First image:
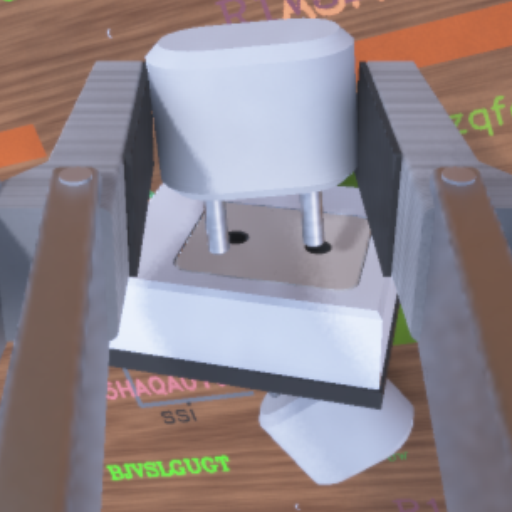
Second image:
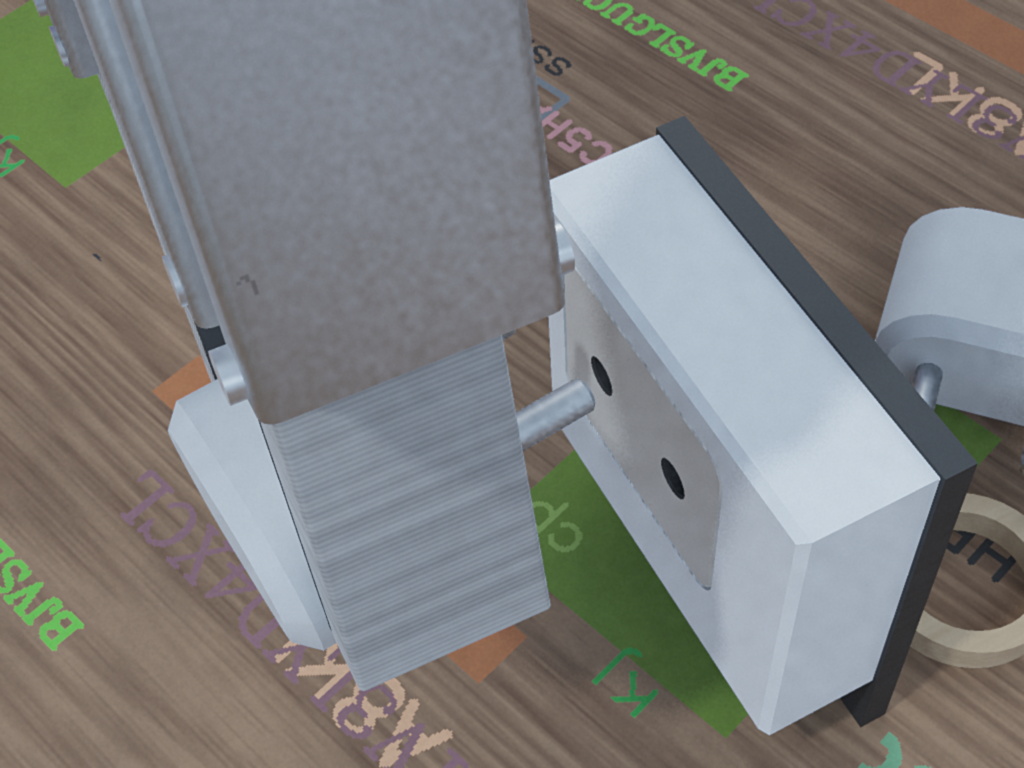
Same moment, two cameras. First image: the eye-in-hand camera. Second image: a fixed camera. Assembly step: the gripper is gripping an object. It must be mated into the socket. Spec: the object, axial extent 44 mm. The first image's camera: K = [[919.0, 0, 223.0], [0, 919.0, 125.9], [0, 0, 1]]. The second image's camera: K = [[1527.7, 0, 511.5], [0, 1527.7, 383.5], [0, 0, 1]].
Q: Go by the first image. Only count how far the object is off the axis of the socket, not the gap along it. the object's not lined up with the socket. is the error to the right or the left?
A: to the left

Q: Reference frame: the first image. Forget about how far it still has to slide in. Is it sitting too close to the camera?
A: Yes

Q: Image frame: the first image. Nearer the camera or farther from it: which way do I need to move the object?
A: Farther from it.

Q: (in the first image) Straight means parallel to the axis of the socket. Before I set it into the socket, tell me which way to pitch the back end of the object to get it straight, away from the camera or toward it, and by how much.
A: Toward the camera by 3°

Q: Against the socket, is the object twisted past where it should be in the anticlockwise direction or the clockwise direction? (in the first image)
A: anticlockwise

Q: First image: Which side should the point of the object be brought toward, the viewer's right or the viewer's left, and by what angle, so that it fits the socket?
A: The viewer's left, 4°

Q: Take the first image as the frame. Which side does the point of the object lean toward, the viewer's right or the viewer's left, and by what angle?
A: The viewer's right, 4°
